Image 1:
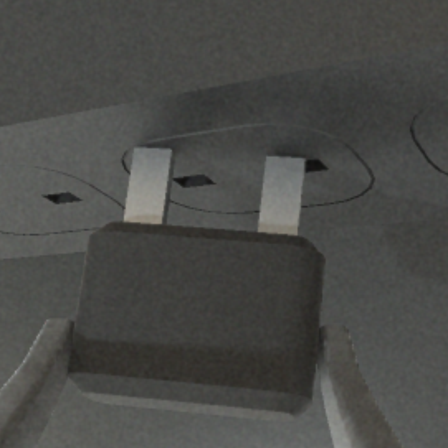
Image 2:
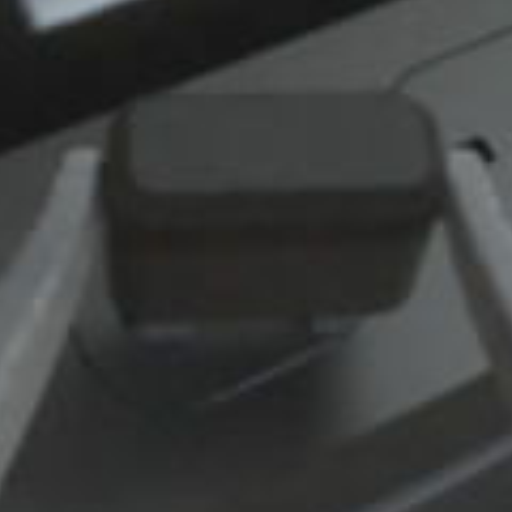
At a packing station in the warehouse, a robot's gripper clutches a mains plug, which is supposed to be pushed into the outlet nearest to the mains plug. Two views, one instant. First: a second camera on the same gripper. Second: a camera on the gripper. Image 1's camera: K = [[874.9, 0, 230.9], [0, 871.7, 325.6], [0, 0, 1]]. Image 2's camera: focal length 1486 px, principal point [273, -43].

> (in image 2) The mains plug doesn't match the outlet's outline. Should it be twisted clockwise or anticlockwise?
anticlockwise
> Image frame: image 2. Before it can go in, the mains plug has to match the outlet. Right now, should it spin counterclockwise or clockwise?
counterclockwise
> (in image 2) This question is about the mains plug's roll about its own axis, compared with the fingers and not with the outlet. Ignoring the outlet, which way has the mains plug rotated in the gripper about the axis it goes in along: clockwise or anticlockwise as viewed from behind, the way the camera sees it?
anticlockwise
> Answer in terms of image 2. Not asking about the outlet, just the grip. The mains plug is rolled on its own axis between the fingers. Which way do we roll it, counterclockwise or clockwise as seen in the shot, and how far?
Clockwise, 5.1°
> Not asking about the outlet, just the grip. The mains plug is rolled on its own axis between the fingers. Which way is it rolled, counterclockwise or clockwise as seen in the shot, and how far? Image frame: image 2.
Counterclockwise, 5.1°
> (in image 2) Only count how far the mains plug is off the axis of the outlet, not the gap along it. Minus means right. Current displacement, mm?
-5 mm
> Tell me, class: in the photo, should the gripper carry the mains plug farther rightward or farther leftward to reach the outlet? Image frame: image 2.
It should carry it farther leftward.
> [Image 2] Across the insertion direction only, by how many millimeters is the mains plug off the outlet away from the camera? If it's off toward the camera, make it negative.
-8 mm
